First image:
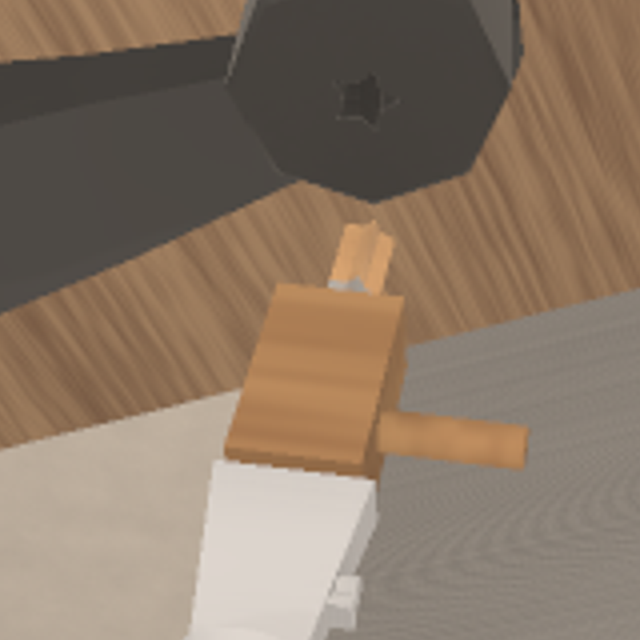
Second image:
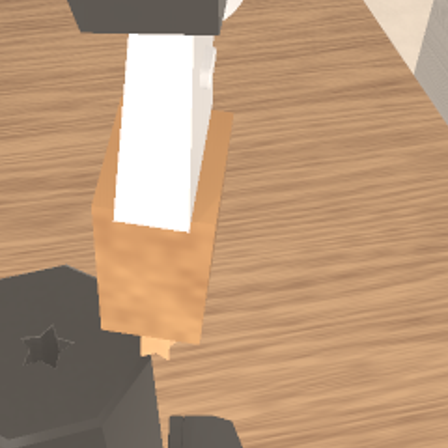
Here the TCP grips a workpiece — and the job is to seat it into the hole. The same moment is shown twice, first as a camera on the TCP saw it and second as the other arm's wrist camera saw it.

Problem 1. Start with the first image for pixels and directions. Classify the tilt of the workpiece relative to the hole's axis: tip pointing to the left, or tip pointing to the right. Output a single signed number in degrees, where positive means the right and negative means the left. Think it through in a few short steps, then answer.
Tip at (368, 236)
30 mm back along its center line: (275, 564)
If it were straight, that would be at (336, 534)
The difference has a component of 57.3 px to the left
At about 16.23 px/mm, that's 57.3 / 16.23 = 3.5 mm
Its tail end leans asin(3.5 / 30) = 7° that way, so its tip points to the right
Final answer: 7
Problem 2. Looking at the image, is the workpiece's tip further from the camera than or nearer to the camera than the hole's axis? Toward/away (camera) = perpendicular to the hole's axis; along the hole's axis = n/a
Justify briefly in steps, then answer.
The first image: tip at (368, 236), hole at (364, 101)
The second image: tip at (158, 342), hole at (45, 347)
Let g be the gap along the axis, d the offset away from the first image's camera, and s the offset to the right in the first image
s ≈ 1.5 mm
In the first image it looks 9.8 mm out along the axis: 0.54 g + 0.84 d - 0.01 s = 9.8
In the second image it looks -2.4 mm out along the axis: 0.61 g - 0.46 d + 0.64 s = -2.4
Solving: g = 2.2 mm, d = 10.3 mm
Final answer: further
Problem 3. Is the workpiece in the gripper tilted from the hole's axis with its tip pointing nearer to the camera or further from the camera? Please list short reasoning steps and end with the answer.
Tip at (368, 236)
30 mm back along its center line: (275, 564)
If it were straight, that would be at (336, 534)
The difference has a component of 41.9 px further from the camera
At about 10.9 px/mm, that's 41.9 / 10.9 = 3.8 mm
Its tail end leans asin(3.8 / 30) = 7° that way, so its tip points nearer to the camera
Final answer: nearer
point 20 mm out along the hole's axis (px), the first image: (342, 276)
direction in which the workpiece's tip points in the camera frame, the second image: [-0.07, 0.55, 0.84]
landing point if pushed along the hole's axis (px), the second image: (159, 357)
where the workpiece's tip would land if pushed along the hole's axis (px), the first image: (370, 218)
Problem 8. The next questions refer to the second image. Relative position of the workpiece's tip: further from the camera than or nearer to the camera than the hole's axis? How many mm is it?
3.7 mm nearer
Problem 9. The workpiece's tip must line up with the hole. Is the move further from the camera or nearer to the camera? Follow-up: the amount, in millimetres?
3.7 mm further
